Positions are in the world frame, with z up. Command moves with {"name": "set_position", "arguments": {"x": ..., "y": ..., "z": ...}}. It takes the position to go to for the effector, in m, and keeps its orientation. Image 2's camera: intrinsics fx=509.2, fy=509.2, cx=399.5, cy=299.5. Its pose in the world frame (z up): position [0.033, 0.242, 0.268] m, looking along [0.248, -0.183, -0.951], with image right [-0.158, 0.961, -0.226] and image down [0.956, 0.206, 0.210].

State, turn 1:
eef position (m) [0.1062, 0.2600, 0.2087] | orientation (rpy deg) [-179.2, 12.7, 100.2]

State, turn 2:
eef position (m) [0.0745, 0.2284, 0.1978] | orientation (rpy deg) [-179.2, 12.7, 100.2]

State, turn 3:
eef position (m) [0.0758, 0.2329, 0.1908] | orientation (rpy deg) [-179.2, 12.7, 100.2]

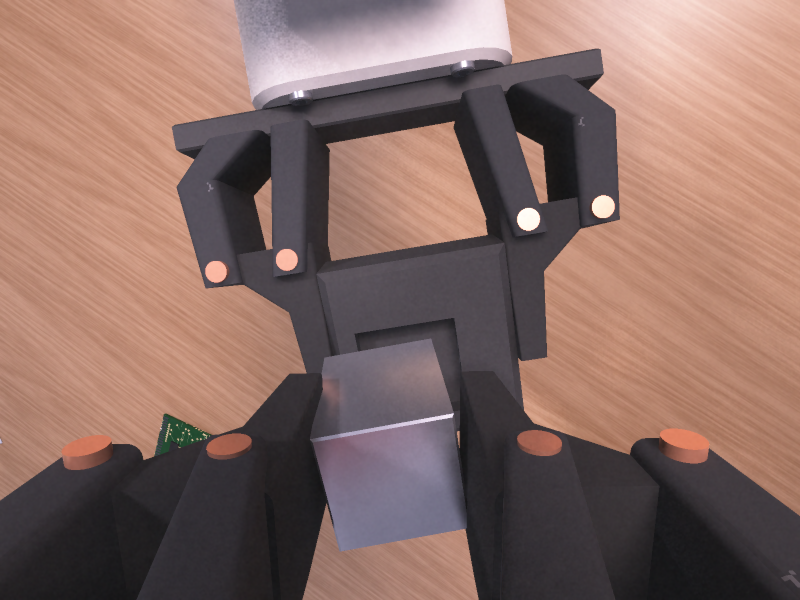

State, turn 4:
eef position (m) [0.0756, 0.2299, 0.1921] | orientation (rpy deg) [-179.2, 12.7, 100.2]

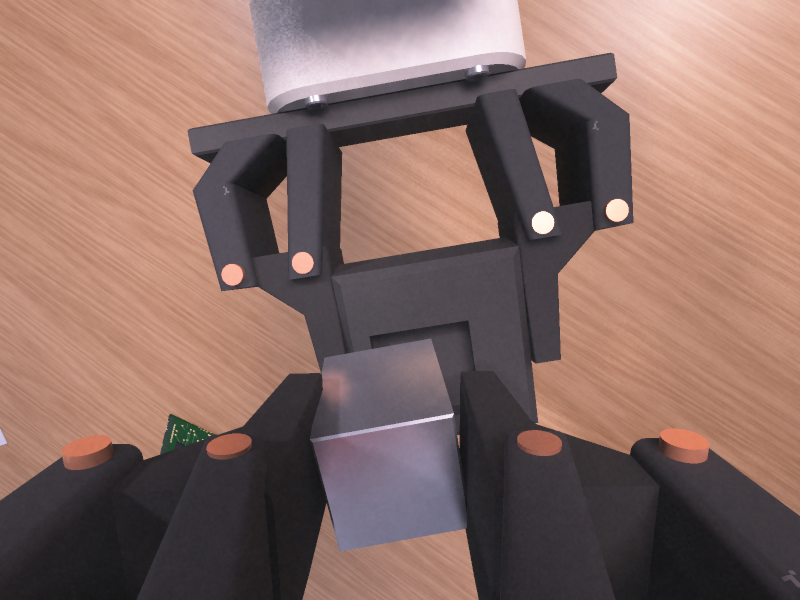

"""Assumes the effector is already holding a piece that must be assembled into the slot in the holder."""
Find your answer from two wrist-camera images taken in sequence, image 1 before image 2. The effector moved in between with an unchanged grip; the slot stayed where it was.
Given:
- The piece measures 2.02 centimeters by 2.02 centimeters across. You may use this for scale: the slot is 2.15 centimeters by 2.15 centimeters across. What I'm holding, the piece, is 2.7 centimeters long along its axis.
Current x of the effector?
0.0756 m
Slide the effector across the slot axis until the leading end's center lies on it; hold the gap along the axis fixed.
{"name": "set_position", "arguments": {"x": 0.0757, "y": 0.2381, "z": 0.1902}}
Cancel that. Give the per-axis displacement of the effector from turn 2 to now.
[0.0011, 0.0015, -0.0057]
